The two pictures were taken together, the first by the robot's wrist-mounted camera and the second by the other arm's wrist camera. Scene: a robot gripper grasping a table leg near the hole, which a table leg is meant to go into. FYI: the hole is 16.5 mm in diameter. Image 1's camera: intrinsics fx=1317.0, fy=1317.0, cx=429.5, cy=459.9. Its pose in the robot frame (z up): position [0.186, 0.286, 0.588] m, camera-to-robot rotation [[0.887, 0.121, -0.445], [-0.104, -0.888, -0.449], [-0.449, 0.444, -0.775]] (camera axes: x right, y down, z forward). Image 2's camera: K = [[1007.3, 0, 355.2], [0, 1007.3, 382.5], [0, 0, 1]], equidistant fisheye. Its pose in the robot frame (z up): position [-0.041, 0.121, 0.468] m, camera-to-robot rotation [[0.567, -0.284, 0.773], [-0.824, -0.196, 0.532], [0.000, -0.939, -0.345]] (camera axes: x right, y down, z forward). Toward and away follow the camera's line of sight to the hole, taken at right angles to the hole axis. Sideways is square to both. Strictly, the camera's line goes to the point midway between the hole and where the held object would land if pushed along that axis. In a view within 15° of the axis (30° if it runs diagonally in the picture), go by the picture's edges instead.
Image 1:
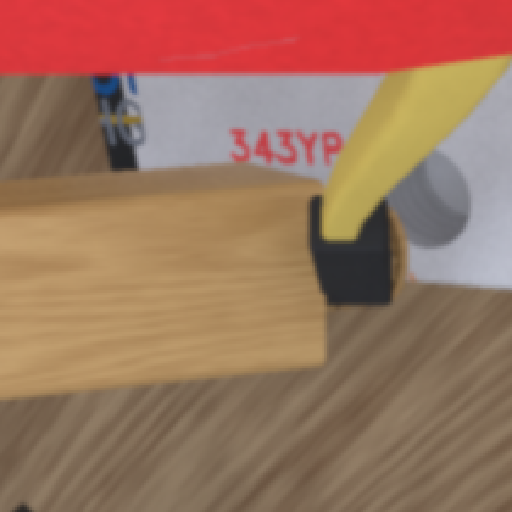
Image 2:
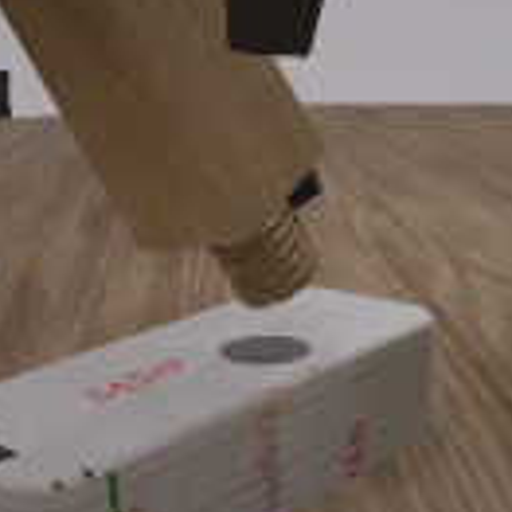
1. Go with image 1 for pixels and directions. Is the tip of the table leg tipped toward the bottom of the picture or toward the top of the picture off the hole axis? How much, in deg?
23.3 degrees down

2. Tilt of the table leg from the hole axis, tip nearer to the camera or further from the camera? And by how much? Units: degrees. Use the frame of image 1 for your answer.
19.6 degrees nearer

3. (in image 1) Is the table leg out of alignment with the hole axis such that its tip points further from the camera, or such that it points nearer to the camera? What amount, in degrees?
19.6 degrees nearer

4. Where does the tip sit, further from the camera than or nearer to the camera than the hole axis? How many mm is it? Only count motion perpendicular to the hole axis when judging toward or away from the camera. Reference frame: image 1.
2.7 mm further

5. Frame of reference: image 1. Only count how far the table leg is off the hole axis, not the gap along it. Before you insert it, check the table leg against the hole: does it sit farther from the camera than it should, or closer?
Farther
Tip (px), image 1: (381, 251)
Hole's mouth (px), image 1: (422, 197)
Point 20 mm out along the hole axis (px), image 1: (359, 237)
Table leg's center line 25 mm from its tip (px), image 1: (230, 266)
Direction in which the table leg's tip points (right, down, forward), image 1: [0.82, -0.17, 0.55]
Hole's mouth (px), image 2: (265, 349)
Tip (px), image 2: (280, 280)
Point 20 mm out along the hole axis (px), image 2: (262, 238)
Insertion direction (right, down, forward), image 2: [0.00, 0.94, 0.35]
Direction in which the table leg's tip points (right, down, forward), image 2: [0.41, 0.72, 0.56]
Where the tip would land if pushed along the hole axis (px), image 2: (282, 354)
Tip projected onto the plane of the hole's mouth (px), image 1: (422, 224)

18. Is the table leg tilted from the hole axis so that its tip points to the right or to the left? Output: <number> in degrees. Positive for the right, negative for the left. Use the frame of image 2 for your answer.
25.9

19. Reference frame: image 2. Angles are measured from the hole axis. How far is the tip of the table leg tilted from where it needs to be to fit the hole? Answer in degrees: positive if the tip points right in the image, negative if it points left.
+25.9°

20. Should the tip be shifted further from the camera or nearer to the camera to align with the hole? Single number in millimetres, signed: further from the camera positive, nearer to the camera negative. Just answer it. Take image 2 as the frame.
3.2

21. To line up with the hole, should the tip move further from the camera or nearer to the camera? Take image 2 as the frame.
Further
